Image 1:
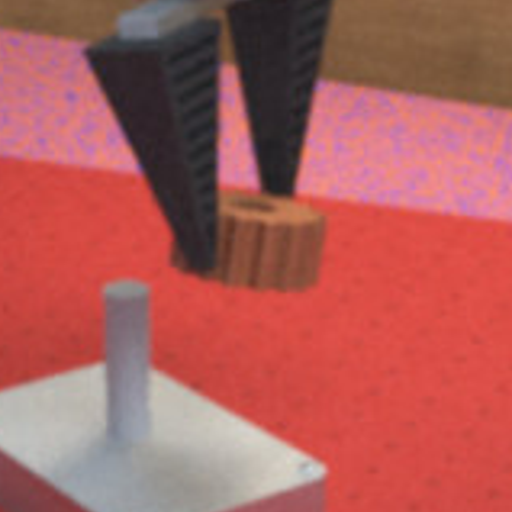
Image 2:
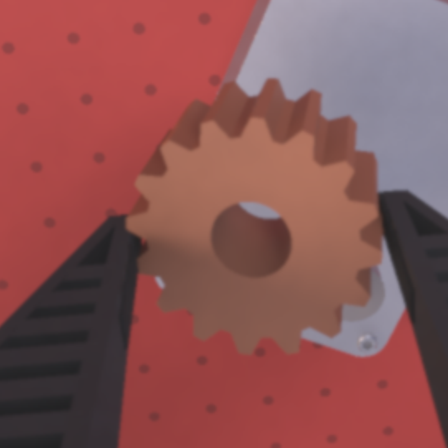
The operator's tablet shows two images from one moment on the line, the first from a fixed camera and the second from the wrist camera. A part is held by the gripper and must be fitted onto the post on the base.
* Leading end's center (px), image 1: (242, 272)
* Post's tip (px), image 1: (126, 288)
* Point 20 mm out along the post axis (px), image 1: (125, 221)
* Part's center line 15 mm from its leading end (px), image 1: (250, 220)
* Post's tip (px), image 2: (353, 294)
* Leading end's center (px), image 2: (266, 185)
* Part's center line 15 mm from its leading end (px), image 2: (254, 227)
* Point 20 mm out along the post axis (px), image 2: (372, 370)
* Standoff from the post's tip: 4 mm
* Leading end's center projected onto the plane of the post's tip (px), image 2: (265, 173)
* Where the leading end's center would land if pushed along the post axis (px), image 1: (242, 287)

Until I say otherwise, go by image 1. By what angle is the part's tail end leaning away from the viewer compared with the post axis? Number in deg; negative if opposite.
7.9

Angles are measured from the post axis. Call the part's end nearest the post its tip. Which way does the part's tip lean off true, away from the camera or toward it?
Toward

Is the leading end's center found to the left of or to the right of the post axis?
Right

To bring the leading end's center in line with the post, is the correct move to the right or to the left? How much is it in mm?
Left, 32 mm

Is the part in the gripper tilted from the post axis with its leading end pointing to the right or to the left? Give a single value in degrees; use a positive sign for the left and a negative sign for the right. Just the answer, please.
8.4

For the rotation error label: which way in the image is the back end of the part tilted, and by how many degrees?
Right, 8.4°
